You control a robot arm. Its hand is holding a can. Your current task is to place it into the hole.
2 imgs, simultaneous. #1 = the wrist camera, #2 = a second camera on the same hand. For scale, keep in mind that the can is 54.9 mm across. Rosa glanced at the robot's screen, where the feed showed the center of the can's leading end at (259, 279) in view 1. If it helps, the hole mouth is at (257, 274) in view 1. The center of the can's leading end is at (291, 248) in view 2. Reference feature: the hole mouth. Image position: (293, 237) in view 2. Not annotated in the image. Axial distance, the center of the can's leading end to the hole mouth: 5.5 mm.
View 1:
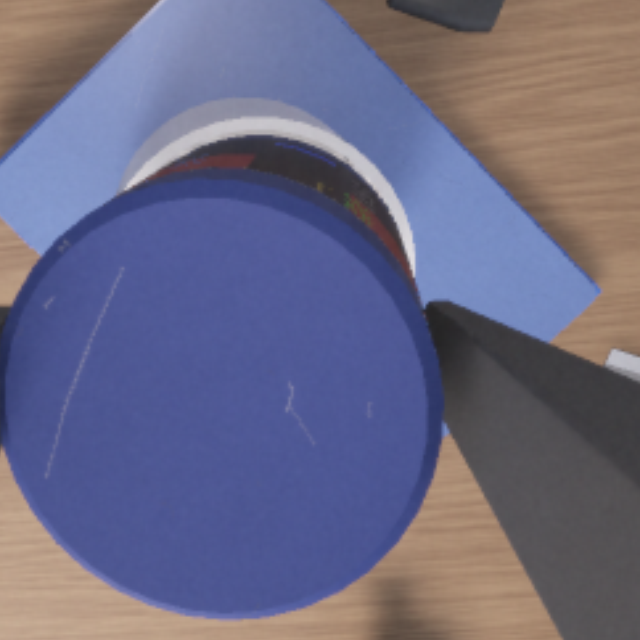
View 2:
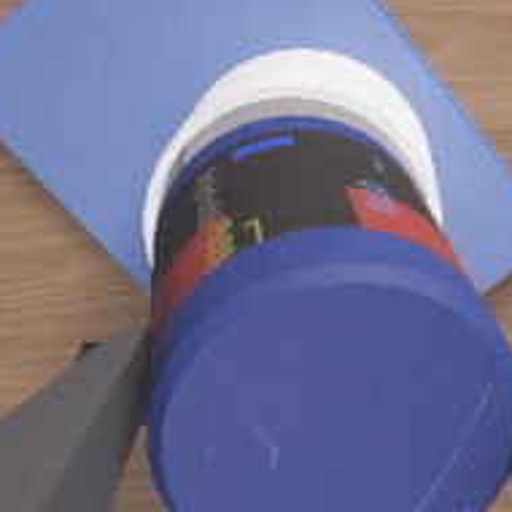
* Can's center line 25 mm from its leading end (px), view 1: (246, 312)
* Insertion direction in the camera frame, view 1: [-0.01, -0.14, 0.99]
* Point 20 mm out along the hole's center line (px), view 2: (286, 271)
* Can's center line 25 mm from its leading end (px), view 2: (305, 302)
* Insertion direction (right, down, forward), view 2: [0.03, -0.45, 0.89]
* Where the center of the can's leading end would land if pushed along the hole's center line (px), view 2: (293, 239)
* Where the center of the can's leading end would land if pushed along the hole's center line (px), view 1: (257, 271)
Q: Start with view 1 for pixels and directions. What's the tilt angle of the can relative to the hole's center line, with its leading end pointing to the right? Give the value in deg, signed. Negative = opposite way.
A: 8.3
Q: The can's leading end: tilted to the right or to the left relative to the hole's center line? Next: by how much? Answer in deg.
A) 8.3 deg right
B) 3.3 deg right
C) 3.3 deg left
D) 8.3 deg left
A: A
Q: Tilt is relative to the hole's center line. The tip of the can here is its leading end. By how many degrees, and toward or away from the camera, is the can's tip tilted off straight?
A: 5.8 degrees, away from the camera.
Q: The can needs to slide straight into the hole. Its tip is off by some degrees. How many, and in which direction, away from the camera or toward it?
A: 5.8 degrees, away from the camera.
